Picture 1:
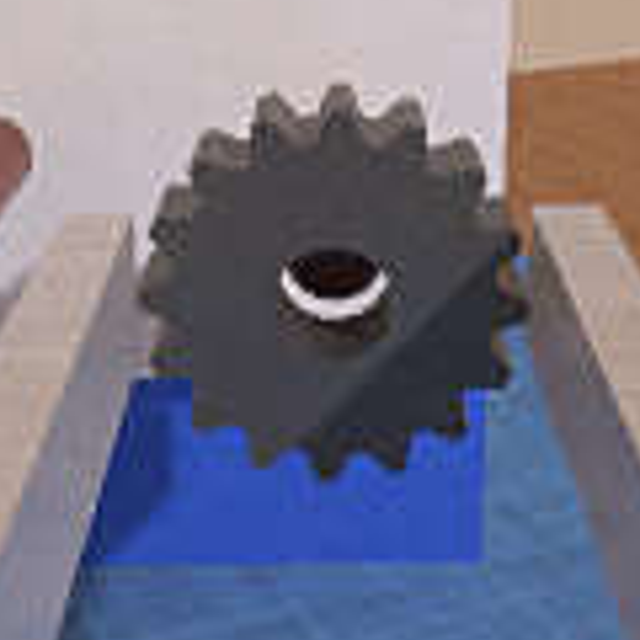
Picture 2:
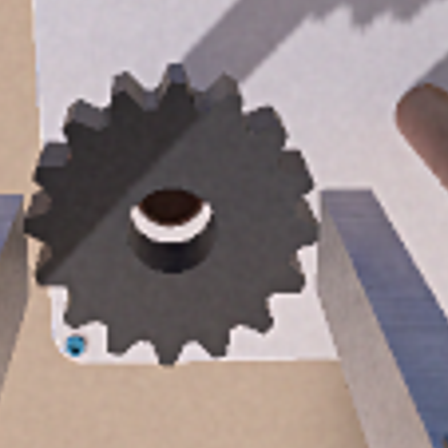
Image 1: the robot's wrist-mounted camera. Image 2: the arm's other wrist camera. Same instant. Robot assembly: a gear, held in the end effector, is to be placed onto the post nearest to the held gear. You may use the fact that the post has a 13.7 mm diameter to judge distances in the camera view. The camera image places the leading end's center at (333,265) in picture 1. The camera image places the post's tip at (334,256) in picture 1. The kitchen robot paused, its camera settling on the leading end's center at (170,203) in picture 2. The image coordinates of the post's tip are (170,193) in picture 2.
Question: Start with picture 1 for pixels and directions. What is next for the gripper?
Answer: It's lined up and straight, so push it straight on.
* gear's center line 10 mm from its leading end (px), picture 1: (333,290)
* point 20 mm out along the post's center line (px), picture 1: (334,306)
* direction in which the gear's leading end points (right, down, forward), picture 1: [0.01, -0.40, 0.91]
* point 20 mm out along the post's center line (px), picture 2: (171,227)
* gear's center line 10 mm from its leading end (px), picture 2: (171,220)
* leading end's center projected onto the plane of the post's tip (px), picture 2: (170,195)
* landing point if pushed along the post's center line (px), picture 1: (333,254)
